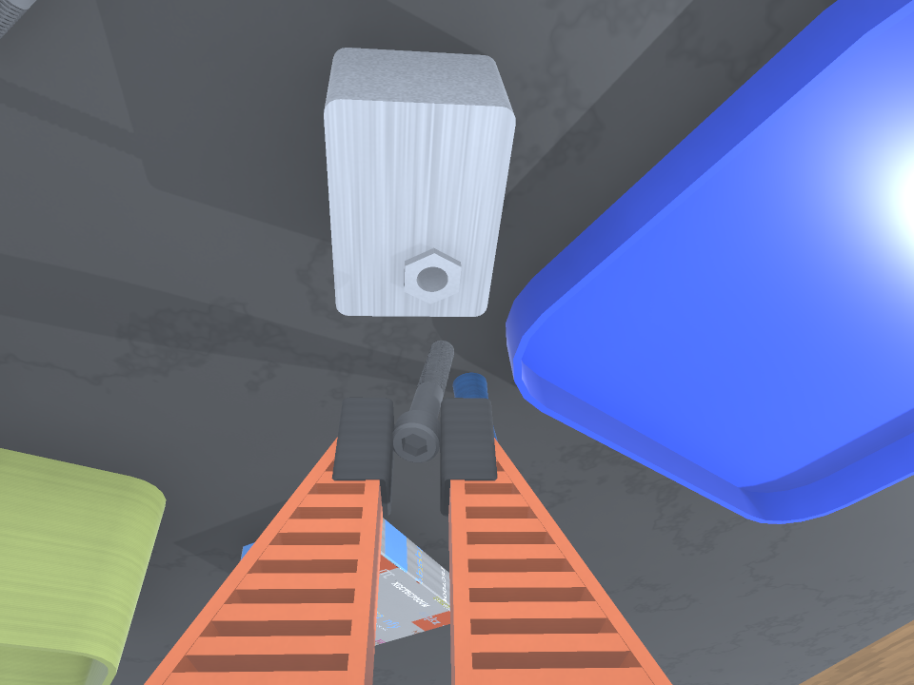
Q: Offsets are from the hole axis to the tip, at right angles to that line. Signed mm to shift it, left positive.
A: 1 mm
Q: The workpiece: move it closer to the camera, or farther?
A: Closer
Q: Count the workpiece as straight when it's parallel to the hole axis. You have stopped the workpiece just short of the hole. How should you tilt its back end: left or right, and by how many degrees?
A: Right, 11°
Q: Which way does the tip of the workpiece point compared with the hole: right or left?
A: Right
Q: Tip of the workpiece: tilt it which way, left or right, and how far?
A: 11° to the left
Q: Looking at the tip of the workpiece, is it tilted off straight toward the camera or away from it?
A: Away
